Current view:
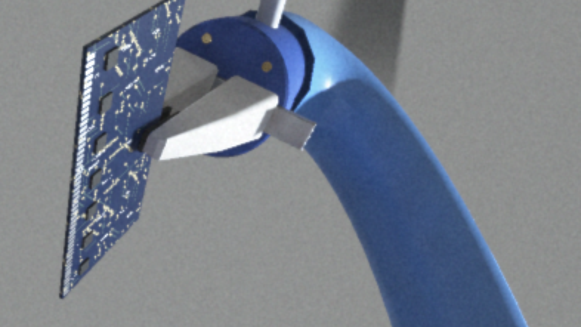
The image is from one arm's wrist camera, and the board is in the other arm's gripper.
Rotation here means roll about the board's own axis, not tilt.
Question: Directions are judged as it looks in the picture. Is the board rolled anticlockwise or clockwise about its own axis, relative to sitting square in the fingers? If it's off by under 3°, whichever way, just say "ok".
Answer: Anticlockwise
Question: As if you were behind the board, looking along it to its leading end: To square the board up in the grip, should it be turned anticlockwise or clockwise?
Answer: Anticlockwise
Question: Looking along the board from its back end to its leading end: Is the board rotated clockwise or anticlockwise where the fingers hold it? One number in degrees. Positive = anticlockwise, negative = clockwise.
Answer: -5
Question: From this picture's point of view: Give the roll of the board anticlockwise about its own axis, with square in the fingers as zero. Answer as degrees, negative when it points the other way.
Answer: 5
